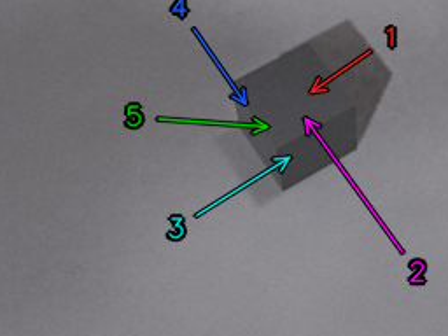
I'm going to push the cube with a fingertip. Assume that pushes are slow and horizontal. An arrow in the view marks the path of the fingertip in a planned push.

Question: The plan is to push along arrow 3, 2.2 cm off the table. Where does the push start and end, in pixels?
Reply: From [196, 215] to [289, 157]

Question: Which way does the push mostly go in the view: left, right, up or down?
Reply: right

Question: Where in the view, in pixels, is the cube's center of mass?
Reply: [295, 117]

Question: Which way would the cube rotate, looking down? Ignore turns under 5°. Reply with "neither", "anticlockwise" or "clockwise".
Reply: anticlockwise
